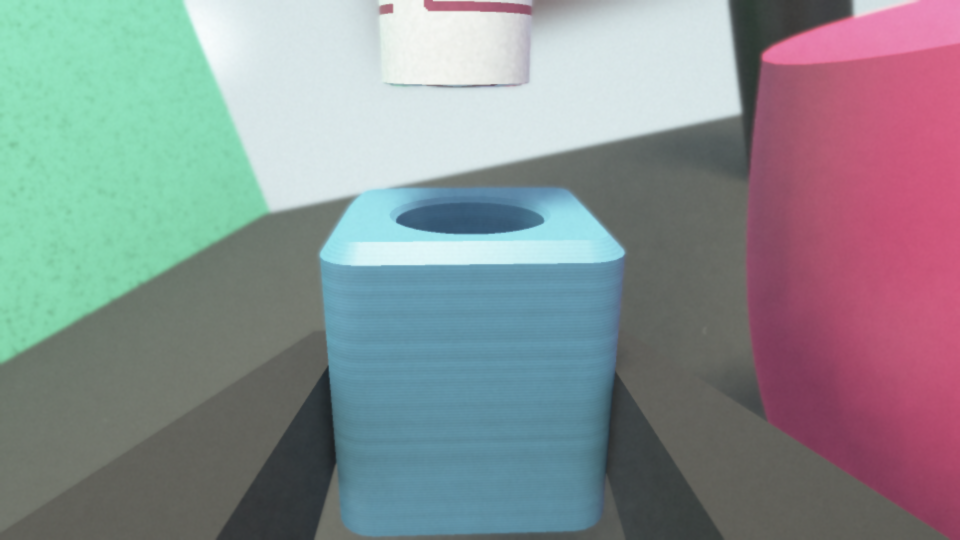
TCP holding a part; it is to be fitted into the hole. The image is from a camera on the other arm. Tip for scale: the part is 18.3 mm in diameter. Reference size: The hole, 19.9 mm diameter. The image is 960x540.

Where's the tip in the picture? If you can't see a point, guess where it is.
[456, 84]
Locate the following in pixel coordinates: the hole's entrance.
[470, 213]
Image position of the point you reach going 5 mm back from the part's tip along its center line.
[455, 42]
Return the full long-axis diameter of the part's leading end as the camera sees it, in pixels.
147 px
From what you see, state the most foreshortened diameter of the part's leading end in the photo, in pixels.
7 px
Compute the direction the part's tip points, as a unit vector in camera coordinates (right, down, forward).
[0.00, 0.95, 0.32]
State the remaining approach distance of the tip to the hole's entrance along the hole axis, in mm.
16 mm
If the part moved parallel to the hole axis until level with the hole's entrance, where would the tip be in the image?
[456, 213]
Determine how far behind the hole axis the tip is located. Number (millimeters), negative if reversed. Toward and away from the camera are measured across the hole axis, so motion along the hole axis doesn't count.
0
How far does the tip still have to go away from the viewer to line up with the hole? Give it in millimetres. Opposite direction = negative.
0
